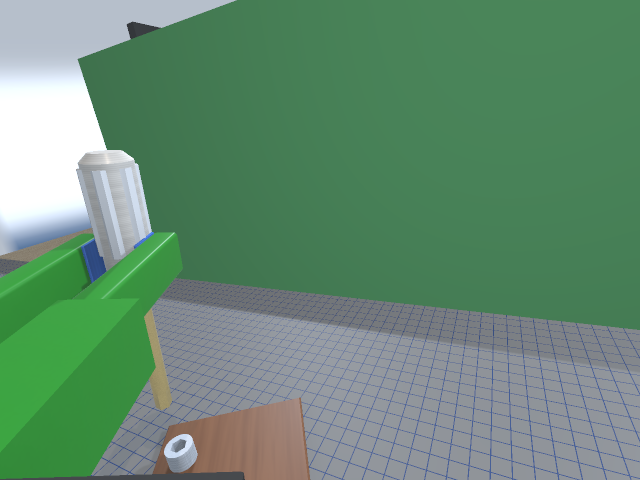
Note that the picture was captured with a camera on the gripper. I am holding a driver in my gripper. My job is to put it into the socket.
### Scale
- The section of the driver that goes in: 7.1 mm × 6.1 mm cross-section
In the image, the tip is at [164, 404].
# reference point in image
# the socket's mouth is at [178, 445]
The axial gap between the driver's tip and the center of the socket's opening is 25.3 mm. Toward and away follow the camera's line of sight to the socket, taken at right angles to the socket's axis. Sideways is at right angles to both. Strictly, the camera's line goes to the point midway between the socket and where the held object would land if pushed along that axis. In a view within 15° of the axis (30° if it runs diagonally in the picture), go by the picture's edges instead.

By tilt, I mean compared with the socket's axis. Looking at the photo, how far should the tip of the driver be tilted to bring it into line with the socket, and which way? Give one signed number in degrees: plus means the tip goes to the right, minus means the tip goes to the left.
4°

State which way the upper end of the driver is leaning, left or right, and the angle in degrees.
Right, 4 degrees

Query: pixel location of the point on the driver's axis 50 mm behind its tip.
[142, 313]

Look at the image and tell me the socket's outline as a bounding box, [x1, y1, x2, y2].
[170, 439, 186, 452]

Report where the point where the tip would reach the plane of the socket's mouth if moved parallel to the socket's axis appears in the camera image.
[178, 445]

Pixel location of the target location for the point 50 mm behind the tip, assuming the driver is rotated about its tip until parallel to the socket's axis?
[131, 311]

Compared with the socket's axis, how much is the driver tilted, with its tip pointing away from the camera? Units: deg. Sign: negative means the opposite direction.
6

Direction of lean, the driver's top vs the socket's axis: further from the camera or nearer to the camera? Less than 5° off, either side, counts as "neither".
Nearer

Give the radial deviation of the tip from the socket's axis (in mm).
0.3 mm
